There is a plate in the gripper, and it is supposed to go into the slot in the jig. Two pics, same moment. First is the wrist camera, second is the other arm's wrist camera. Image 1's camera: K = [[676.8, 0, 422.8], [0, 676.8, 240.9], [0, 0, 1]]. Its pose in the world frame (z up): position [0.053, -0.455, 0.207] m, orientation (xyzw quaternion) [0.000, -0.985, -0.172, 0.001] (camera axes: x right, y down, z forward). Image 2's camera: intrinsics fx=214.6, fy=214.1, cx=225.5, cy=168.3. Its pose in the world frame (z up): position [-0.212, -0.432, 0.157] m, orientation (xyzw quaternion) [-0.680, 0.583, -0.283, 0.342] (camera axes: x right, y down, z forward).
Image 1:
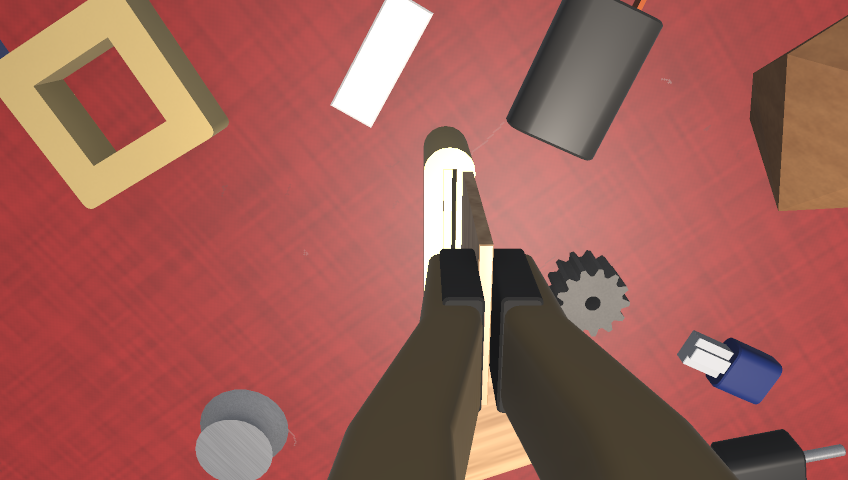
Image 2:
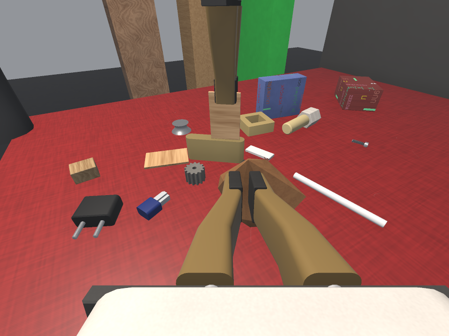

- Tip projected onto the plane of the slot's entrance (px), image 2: [225, 140]
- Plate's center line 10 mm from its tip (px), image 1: [468, 244]
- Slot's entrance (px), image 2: [225, 138]
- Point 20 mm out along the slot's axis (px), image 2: [225, 125]
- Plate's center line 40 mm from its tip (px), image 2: [224, 110]
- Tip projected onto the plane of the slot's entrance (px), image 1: [465, 230]

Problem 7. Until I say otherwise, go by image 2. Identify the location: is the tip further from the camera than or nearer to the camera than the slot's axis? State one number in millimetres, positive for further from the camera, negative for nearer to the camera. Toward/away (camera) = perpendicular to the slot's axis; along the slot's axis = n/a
-5

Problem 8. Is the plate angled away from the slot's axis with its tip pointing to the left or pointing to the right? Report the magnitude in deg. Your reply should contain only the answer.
0°
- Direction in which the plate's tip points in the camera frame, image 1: [0.00, -0.34, 0.94]
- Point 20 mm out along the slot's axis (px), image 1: [452, 255]
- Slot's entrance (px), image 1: [449, 232]

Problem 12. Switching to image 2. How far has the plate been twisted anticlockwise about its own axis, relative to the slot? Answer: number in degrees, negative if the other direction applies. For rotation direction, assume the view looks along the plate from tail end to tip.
0

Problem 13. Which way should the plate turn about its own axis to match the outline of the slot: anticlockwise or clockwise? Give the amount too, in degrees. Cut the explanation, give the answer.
0°
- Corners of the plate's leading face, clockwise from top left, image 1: [462, 171], [472, 171], [469, 291], [460, 291]
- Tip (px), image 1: [466, 233]

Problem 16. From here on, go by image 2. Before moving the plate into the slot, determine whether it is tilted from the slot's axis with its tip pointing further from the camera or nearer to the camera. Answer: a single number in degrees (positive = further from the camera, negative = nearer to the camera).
0
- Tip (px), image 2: [225, 138]

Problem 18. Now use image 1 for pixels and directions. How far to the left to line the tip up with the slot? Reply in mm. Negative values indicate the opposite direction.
5

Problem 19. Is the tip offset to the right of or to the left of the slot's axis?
Right

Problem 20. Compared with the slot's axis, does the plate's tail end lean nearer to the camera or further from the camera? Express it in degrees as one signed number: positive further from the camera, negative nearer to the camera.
0
